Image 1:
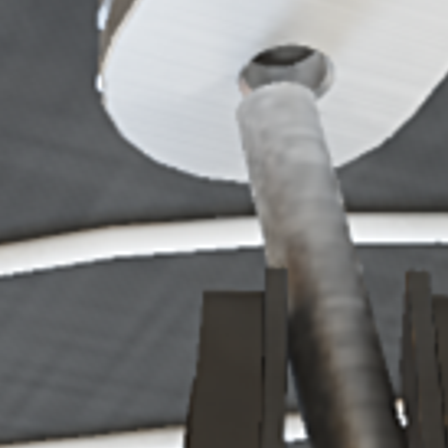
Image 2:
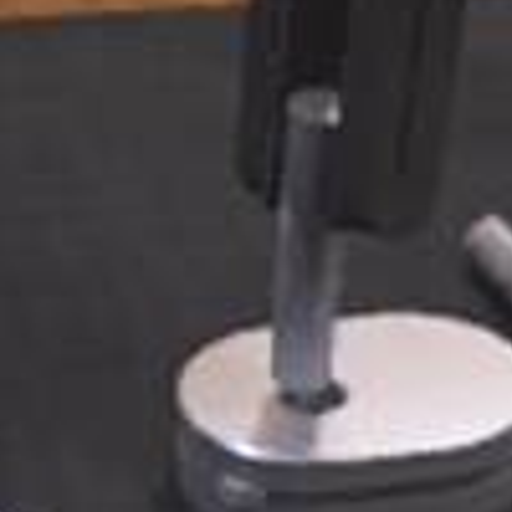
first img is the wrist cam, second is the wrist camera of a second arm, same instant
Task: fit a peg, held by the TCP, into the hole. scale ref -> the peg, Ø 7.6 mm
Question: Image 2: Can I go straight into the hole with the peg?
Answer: No. Tilt the peg's rear end 5° away from the viewer, pivoting on its leading end. Shift the peg 2 mm to the right. Then guide it straight in.
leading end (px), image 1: (275, 109)
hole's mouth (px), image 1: (286, 78)
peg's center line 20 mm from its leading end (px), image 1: (322, 301)
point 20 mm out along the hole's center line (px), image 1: (313, 262)
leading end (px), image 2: (300, 373)
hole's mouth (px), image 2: (313, 393)
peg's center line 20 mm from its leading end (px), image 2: (311, 234)
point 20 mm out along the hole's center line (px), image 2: (319, 248)
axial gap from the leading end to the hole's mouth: 3 mm
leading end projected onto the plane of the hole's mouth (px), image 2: (300, 392)
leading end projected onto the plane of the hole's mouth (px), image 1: (272, 86)
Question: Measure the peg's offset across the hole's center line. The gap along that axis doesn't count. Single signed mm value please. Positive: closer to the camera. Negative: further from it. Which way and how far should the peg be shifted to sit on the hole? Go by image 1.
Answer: 1
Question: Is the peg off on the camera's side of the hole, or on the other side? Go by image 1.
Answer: the other side
